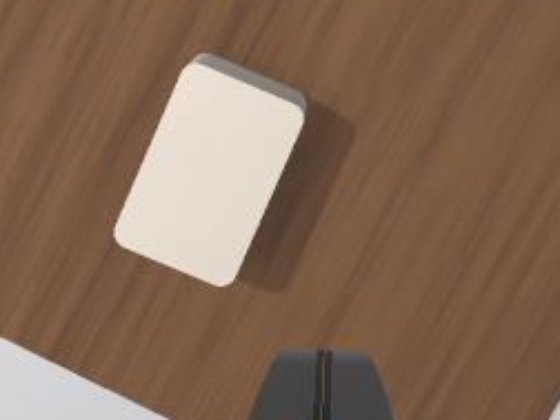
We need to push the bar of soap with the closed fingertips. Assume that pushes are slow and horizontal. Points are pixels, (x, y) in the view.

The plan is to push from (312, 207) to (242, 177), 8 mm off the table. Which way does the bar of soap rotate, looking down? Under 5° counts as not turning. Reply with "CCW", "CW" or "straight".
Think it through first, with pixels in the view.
In the view, it goes mostly left.
The center of mass is at (213, 166).
The push's line passes through the center of mass.
Pushing left, through the center of mass, slides it with almost no turn.
Answer: straight
